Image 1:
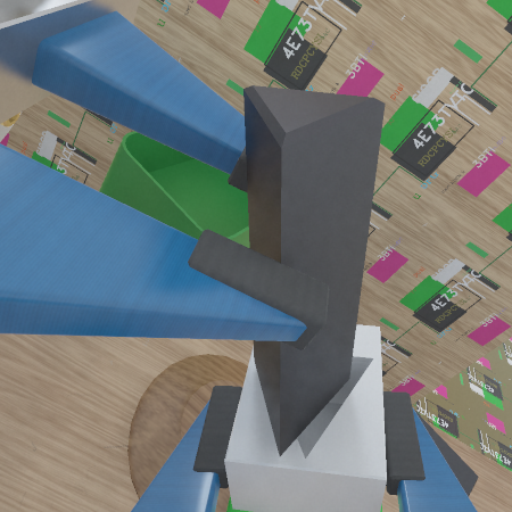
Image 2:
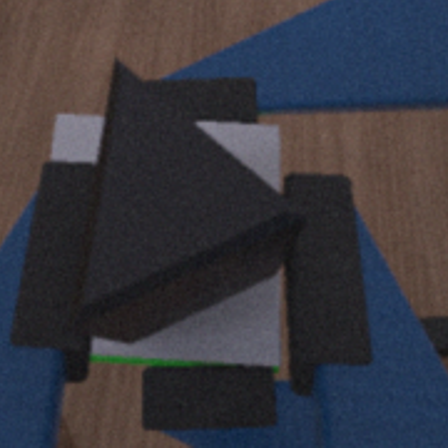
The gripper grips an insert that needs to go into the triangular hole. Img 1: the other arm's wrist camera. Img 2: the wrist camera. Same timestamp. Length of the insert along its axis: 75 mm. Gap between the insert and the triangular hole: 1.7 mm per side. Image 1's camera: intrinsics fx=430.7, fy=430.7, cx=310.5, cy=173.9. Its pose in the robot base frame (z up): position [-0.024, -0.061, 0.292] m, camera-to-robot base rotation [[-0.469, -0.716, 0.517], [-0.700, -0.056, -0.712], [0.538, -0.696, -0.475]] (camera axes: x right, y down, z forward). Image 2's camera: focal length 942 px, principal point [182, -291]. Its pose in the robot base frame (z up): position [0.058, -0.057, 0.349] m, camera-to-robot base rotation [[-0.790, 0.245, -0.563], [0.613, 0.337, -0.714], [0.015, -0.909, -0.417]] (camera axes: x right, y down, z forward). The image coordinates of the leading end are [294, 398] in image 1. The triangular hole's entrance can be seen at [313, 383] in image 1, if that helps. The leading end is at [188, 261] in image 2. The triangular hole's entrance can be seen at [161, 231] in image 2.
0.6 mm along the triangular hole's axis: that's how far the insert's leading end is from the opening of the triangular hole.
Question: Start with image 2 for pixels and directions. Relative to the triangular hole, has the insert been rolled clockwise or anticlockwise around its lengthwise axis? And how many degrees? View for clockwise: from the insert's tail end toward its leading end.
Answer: clockwise, 5°
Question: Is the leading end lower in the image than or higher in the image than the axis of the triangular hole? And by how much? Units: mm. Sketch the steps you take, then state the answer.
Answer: Leading end at [188, 261], triangular hole at [161, 231]
Gap along the axis ≈ 0.6 mm
Pushed straight in, it lands at [188, 261]
Its miss has a component of 30.1 px toward the bottom of the picture
Scale that way ≈ 6.95 px/mm
Offset = 30.1 / 6.95 = 4.3 mm
Answer: lower, 4.3 mm
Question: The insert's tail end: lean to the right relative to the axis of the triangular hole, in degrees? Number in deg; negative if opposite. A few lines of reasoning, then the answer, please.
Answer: Leading end at [188, 261]
50 mm back along its center line: [174, 224]
If it were straight, that would be at [187, 235]
The difference has a component of 13.1 px to the left
At about 8.35 px/mm, that's 13.1 / 8.35 = 1.6 mm
Its tail end leans asin(1.6 / 50) = 2° that way, so its leading end points to the right
Answer: -2
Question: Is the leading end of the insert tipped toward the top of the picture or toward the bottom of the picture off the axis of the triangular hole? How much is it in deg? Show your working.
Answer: Leading end at [188, 261]
50 mm back along its center line: [174, 224]
If it were straight, that would be at [187, 235]
The difference has a component of 11.1 px toward the top of the picture
At about 9.51 px/mm, that's 11.1 / 9.51 = 1.2 mm
Its tail end leans asin(1.2 / 50) = 1° that way, so its leading end points toward the bottom of the picture
Answer: down, 1°
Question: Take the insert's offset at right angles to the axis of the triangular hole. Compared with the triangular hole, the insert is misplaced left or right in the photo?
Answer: Right
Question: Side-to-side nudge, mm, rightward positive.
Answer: -4.5 mm
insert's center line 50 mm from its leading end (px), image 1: [300, 232]
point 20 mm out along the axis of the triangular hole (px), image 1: [314, 330]
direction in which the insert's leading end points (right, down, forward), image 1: [-0.04, 0.87, 0.49]
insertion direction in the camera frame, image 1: [-0.01, 0.86, 0.52]
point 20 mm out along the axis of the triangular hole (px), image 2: [157, 219]
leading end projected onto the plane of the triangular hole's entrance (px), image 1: [294, 399]
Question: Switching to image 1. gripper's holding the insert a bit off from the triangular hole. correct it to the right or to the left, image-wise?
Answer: to the right
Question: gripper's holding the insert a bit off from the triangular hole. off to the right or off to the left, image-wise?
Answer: to the left
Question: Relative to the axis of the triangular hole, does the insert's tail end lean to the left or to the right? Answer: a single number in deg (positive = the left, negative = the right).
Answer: -1
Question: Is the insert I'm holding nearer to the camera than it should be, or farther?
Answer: It's nearer than it should be.
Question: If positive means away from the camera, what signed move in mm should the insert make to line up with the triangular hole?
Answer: +4.3 mm
